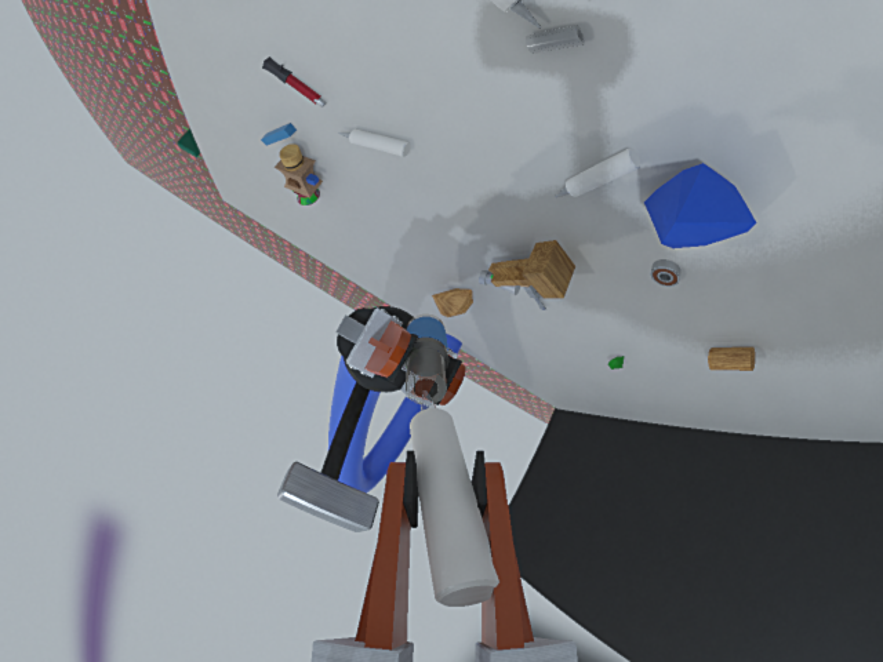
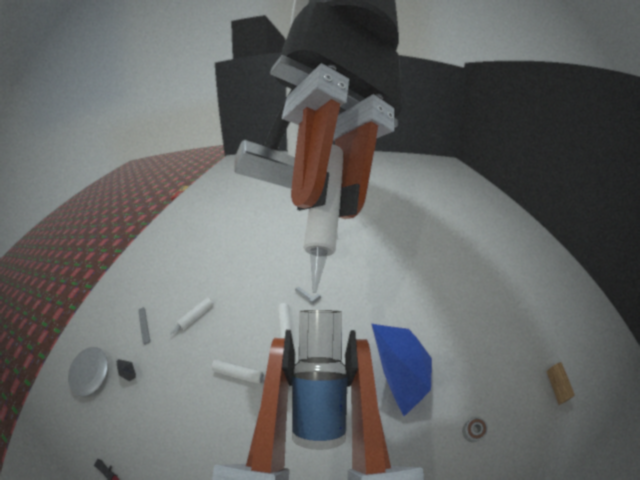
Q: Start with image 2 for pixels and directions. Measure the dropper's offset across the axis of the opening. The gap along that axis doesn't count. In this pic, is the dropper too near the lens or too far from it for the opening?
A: Too far
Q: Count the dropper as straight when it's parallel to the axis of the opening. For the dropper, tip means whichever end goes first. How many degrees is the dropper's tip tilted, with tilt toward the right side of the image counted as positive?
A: -5°
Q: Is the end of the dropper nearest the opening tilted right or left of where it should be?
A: left
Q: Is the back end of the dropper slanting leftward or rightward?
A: It slants rightward.
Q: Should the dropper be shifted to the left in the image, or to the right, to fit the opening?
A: It should be shifted to the right.
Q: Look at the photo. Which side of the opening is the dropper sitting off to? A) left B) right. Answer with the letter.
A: A
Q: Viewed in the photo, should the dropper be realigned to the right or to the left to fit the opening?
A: Right
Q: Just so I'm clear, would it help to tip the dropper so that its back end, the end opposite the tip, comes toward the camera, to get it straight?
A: Yes
